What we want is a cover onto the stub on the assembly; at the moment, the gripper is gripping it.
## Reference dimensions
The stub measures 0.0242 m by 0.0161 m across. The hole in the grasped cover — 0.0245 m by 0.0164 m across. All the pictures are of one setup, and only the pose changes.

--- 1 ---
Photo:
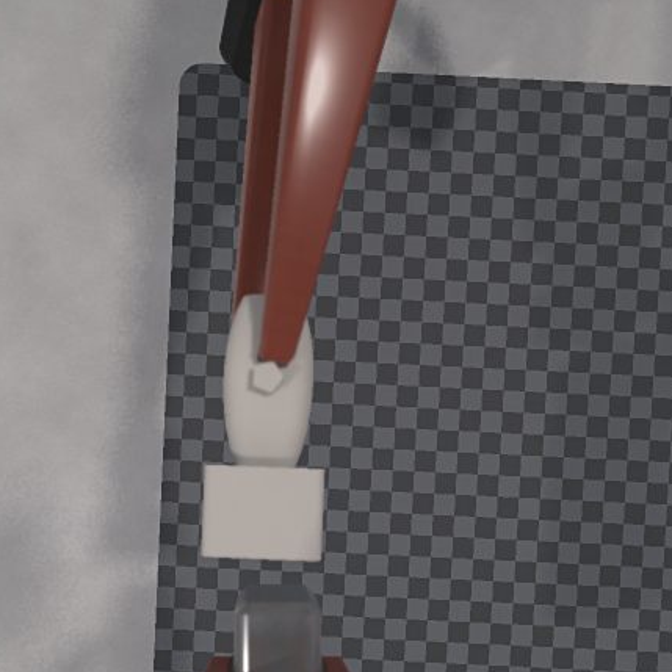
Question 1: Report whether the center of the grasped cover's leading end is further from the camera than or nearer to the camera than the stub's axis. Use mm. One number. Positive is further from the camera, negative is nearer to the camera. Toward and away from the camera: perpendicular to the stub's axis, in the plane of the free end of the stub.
0.2
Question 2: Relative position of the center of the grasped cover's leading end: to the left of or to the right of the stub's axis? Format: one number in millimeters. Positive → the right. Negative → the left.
-2.8
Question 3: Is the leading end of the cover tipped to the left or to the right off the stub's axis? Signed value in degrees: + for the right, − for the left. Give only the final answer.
-2
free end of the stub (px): [277, 592]
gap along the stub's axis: 8.5 mm

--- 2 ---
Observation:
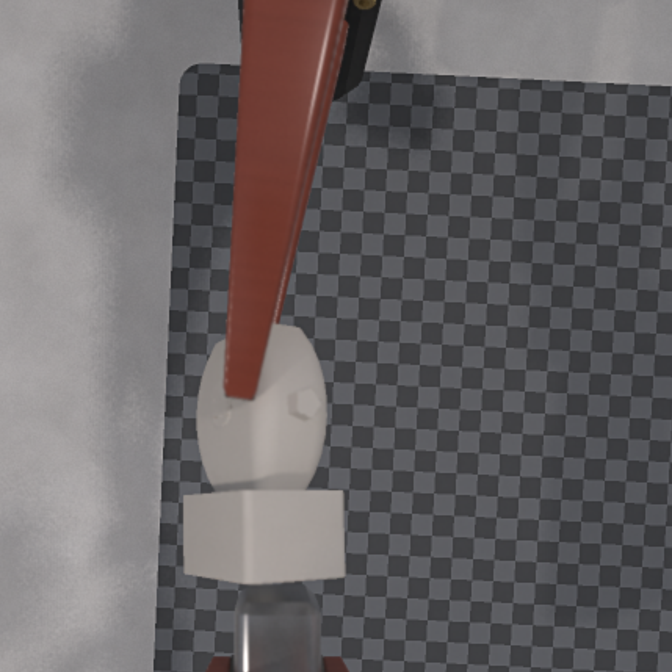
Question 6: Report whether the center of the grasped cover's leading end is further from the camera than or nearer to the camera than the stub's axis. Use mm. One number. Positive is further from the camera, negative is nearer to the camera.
0.2
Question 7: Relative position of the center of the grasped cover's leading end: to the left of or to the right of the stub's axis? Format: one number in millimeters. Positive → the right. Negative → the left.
-3.4
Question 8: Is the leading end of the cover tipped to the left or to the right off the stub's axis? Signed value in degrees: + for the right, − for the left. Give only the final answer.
1
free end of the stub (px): [277, 592]
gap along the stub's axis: 3.4 mm

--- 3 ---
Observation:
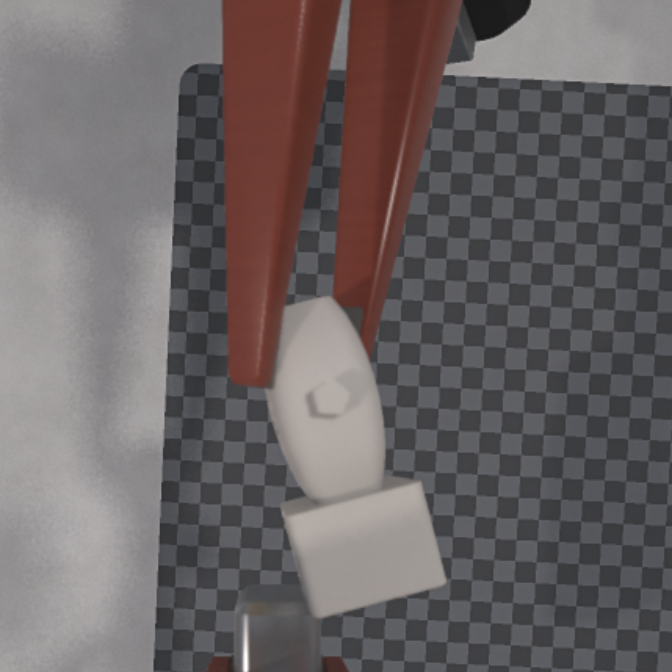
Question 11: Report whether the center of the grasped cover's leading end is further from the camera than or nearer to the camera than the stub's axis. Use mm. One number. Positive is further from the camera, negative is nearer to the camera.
-15.2
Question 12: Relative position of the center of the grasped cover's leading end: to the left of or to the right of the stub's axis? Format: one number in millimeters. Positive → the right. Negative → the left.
16.4
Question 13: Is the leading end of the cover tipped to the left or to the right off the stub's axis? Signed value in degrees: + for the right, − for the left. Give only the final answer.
15
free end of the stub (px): [277, 592]
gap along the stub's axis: 4.4 mm

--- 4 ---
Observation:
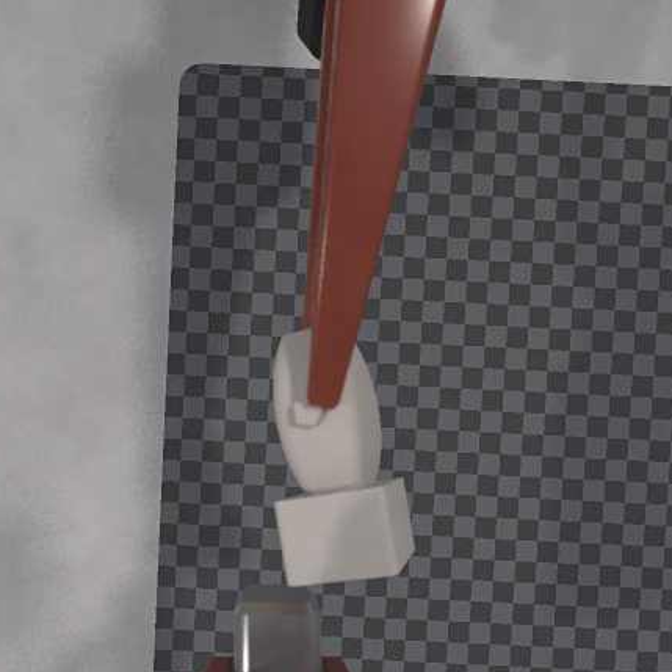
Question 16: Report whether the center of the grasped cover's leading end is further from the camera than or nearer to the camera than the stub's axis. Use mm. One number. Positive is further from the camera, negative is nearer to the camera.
6.0
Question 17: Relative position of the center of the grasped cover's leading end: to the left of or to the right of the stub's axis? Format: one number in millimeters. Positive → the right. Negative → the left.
15.9
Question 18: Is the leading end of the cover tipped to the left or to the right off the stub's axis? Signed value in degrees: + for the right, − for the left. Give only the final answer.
9
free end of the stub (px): [277, 592]
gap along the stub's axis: 4.3 mm

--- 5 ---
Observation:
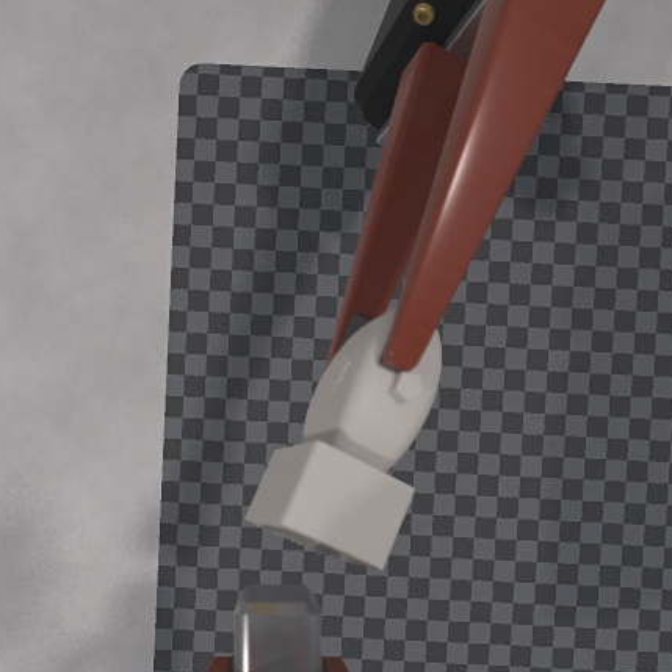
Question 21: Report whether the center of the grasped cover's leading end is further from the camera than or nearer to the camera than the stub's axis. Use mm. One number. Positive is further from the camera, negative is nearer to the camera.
0.6
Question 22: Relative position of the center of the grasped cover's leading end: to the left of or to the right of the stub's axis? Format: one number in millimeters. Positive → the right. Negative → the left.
6.1
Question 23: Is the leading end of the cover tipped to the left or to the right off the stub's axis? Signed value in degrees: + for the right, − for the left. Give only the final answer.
-23
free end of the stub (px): [277, 592]
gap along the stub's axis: 9.8 mm

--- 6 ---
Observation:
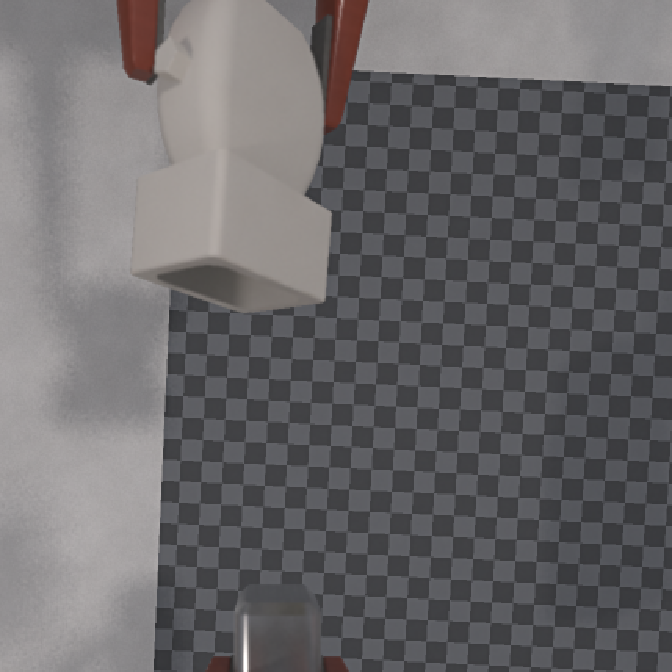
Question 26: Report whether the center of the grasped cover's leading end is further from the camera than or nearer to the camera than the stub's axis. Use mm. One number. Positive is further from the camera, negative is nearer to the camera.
-13.5
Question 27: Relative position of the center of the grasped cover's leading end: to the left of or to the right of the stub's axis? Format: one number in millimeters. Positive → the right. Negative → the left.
-8.7
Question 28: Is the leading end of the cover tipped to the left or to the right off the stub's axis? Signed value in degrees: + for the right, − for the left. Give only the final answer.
-4
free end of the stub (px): [277, 592]
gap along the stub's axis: 56.7 mm

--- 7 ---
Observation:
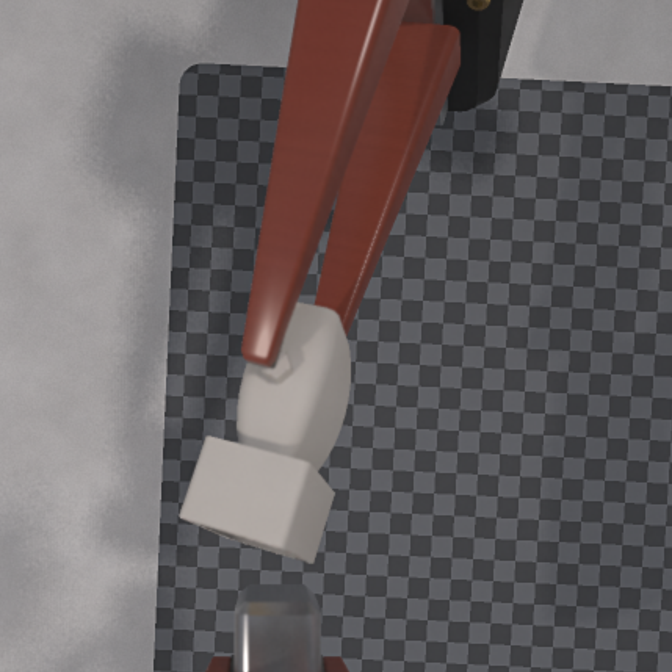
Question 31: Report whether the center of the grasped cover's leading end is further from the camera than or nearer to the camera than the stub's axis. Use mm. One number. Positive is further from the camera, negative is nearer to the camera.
2.7
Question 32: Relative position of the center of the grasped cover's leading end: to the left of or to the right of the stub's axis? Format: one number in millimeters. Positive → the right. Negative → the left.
-5.4
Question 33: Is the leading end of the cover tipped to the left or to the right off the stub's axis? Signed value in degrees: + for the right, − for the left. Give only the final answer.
-18
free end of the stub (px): [277, 592]
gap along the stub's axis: 9.6 mm

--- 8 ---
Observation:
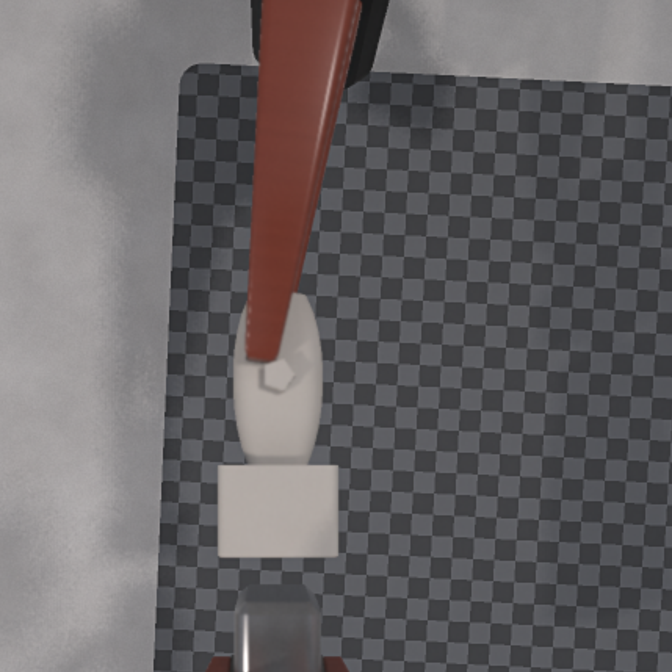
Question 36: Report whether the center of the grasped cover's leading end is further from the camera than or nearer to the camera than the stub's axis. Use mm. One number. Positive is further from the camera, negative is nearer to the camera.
0.0
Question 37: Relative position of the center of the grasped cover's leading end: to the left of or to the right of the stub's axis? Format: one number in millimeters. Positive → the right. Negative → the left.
0.0
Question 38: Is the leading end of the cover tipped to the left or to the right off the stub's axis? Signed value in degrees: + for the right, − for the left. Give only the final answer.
0
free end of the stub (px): [277, 592]
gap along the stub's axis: 8.8 mm
